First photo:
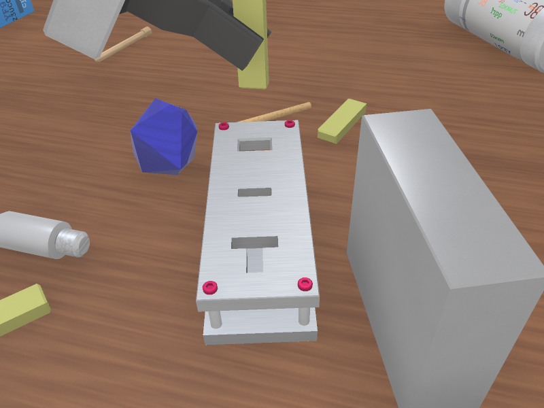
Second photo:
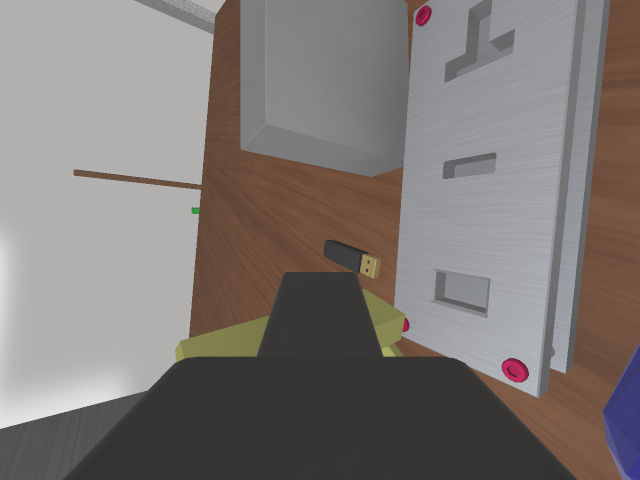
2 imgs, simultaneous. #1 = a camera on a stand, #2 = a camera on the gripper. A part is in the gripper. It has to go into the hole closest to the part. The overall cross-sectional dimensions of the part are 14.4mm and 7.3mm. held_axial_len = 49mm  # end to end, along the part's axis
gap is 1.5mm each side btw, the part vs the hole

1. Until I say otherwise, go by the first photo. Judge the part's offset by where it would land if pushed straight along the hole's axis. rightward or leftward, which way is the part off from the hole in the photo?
rightward

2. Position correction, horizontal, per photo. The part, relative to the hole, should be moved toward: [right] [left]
Left

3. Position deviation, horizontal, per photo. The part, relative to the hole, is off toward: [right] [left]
Right

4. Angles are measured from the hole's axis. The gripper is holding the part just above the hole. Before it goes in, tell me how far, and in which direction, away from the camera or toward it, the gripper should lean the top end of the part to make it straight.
6.6 degrees, toward the camera

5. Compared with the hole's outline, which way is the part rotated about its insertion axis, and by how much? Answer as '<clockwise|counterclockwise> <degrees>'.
clockwise 12.8

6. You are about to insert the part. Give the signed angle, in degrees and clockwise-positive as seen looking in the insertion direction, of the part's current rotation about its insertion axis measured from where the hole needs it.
+12.8°

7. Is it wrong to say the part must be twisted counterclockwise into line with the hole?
No

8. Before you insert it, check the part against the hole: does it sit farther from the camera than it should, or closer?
Farther
